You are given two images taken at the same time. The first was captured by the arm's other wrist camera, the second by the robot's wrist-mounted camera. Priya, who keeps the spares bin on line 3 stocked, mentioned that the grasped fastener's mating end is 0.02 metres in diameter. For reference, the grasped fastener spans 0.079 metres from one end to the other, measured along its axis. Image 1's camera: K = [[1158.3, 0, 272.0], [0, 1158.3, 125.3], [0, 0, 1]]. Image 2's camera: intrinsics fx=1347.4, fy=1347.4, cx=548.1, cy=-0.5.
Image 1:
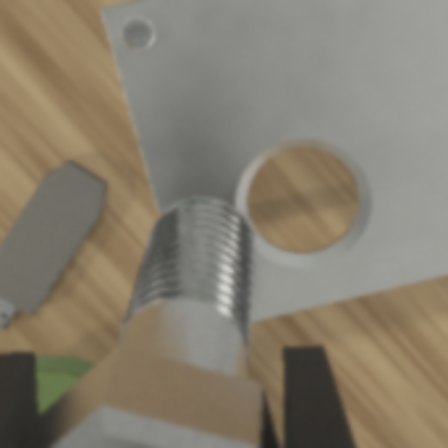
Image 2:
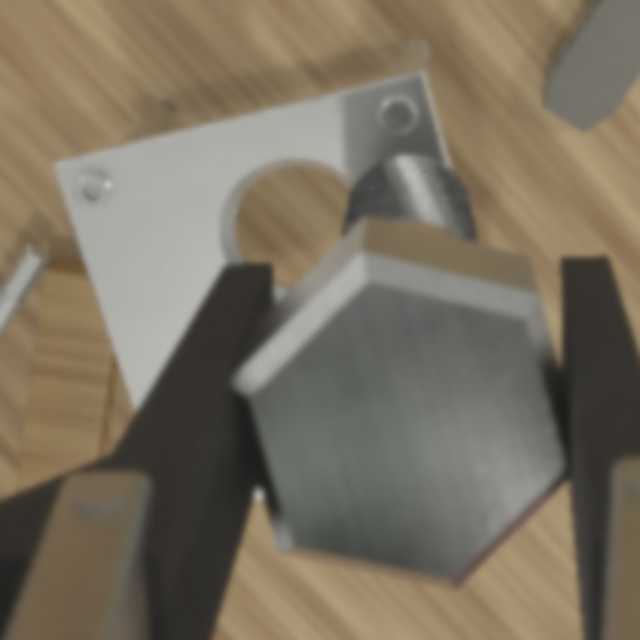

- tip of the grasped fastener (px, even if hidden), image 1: (203, 246)
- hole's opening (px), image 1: (303, 204)
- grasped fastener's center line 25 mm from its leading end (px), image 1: (189, 314)
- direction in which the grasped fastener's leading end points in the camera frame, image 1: [0.03, -0.33, 0.94]
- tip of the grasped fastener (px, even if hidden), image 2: (409, 215)
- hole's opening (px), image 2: (297, 232)
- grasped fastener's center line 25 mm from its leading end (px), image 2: (409, 263)
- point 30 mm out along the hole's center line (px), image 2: (265, 309)
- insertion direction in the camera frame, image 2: [-0.04, -0.19, 0.98]
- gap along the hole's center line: 7 mm
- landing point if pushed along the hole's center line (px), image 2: (411, 200)
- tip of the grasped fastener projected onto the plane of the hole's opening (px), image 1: (203, 232)
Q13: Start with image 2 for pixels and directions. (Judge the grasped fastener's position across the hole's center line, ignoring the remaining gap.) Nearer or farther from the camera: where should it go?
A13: farther
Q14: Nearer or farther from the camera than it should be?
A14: nearer
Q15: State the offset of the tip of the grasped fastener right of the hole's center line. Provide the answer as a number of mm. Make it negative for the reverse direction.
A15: 16
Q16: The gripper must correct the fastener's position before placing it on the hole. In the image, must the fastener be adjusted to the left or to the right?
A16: To the left
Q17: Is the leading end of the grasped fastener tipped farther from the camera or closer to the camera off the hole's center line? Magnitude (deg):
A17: 6 deg farther
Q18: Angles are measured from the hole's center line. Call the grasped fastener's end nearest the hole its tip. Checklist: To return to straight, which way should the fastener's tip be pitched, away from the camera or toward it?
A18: The tip should be pitched 6° toward the camera.
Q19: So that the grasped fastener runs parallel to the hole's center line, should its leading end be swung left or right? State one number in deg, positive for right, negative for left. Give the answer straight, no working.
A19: 2
